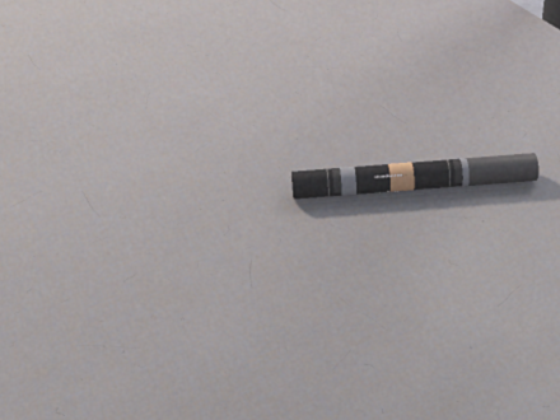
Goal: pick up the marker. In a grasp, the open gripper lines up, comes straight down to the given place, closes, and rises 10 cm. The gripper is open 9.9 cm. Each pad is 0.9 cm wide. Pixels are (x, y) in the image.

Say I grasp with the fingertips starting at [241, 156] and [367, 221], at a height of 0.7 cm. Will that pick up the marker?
No
